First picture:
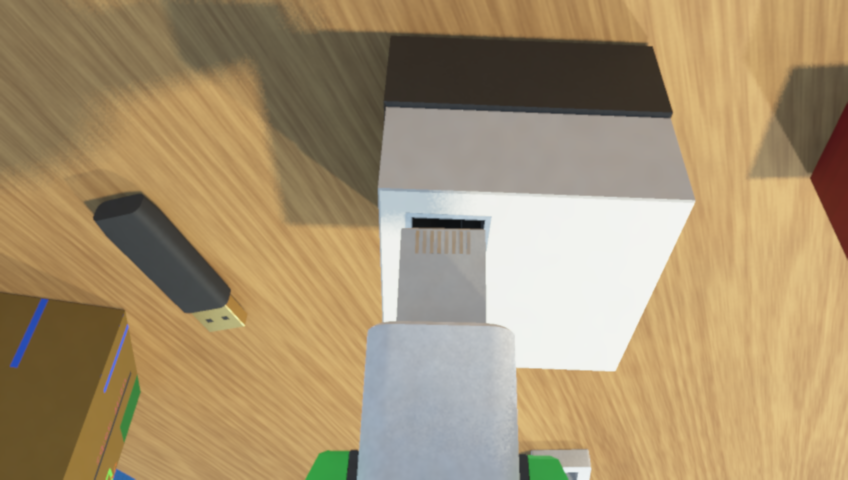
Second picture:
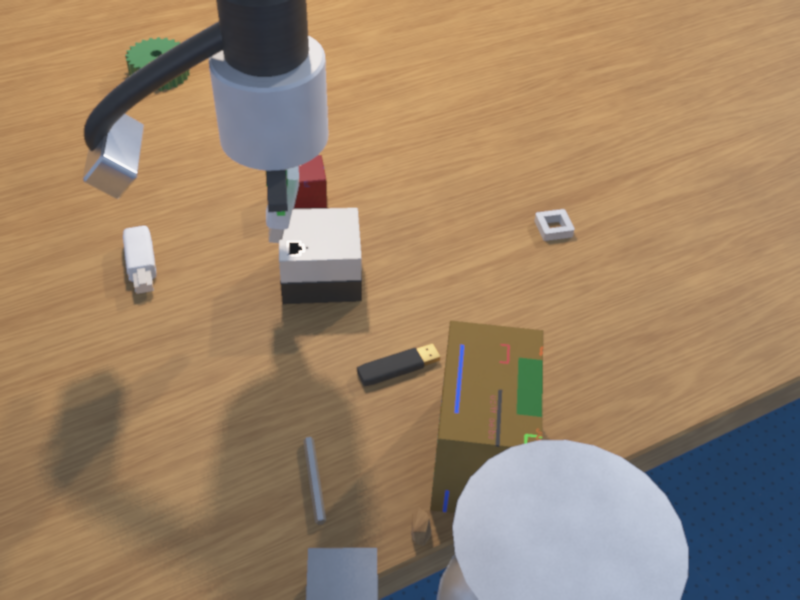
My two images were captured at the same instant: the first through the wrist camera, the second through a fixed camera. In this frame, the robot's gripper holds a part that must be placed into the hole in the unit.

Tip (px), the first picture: (442, 239)
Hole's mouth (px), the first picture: (447, 232)
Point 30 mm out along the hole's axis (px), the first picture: (445, 396)
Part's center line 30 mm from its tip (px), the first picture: (438, 457)
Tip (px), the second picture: (273, 236)
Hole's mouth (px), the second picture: (294, 248)
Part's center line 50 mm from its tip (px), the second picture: (286, 177)
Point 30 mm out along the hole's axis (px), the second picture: (291, 214)
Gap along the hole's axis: 12.0 mm
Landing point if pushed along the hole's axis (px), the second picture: (274, 250)
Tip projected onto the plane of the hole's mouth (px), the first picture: (443, 178)
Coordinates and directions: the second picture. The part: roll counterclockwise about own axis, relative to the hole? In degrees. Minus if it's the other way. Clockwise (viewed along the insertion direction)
2
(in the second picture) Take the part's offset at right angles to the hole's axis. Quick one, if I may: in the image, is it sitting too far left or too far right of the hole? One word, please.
left
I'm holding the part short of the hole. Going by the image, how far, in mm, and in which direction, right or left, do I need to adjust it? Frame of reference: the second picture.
12.5 mm, right
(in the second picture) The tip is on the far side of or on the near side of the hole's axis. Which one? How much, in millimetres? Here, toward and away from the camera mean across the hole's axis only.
Near side, 0.5 mm
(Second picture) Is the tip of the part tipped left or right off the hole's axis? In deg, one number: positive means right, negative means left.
-12
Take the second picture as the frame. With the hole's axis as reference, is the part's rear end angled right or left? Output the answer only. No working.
Right
